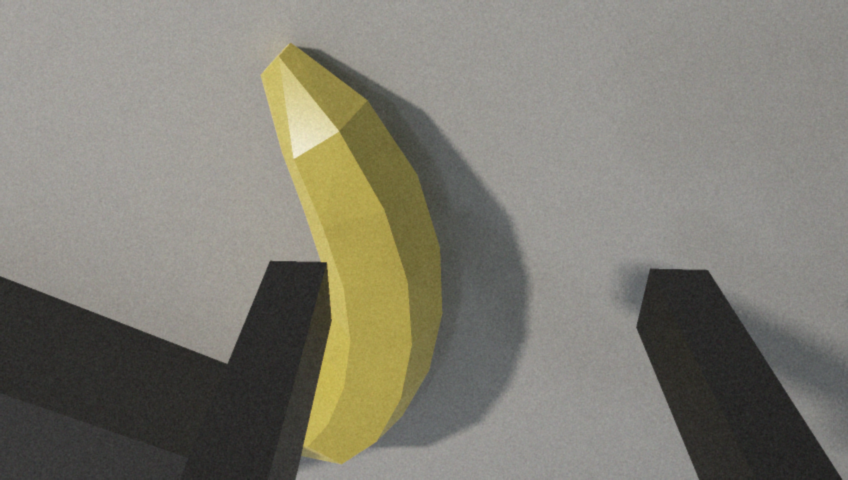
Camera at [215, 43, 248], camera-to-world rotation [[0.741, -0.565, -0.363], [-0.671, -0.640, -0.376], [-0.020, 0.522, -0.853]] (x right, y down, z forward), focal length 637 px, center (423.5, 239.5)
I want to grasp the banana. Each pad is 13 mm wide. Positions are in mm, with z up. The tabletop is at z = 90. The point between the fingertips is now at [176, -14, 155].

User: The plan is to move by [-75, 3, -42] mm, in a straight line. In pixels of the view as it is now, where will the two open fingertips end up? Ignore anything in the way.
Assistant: [160, 338] and [361, 343]

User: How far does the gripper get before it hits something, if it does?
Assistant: About 76 mm
